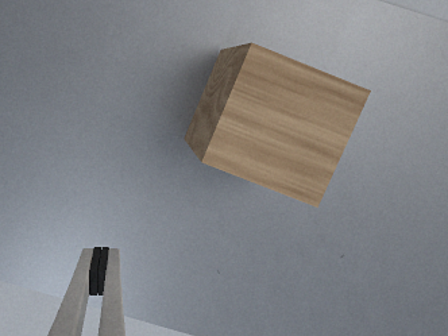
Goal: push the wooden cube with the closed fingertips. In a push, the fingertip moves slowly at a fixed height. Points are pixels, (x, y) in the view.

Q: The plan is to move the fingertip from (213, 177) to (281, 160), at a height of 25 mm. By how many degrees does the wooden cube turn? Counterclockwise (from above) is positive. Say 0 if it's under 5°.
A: 25
